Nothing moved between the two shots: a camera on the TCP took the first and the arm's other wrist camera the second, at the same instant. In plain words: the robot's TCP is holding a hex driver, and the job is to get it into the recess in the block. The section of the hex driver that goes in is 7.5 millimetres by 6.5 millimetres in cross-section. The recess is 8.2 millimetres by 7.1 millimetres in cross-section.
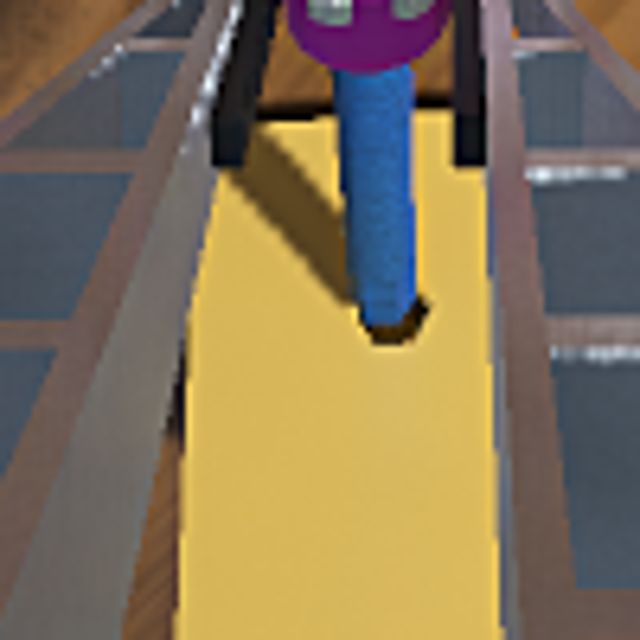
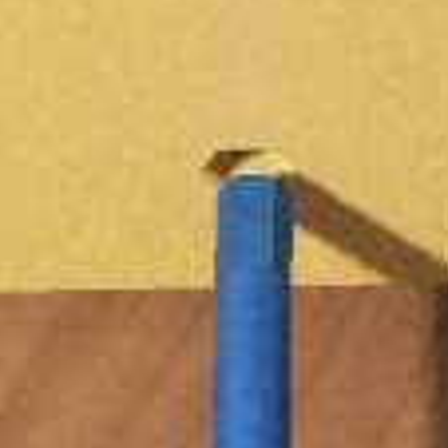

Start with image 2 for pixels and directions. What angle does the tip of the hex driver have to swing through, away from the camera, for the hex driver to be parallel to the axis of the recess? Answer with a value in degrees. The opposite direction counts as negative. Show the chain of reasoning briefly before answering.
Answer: If it were straight, the hex driver would be seen about 60° from end-on
It's seen about 62° from end-on
Its tail end leans 62 - 60 = 2° farther from the camera, so its tip points closer to the camera
So: 2
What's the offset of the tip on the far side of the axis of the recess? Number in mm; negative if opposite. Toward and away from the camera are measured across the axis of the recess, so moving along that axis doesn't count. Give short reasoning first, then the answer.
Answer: Image 2: tip at [254, 189], recess at [246, 172]
Image 1: tip at [382, 297], recess at [390, 307]
Let g be the gap along the axis, d the offset away from image 2's camera, and s the offset to the right in image 2
s ≈ 0.8 mm
In image 2 it looks 1.6 mm out along the axis: 0.86 g + 0.51 d = 1.6
In image 1 it looks 1.1 mm out along the axis: 0.44 g + 0.9 d + 0.06 s = 1.1
Solving: g = 1.6 mm, d = 0.4 mm
So: 0.4
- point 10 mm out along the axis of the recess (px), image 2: [244, 264]
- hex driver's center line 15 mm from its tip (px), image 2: [252, 331]
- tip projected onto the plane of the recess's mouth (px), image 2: [254, 174]
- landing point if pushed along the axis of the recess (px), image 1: [383, 304]
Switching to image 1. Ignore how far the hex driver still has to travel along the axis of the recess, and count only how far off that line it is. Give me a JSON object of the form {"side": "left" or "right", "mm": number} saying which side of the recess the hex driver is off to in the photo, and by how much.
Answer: {"side": "left", "mm": 0.8}
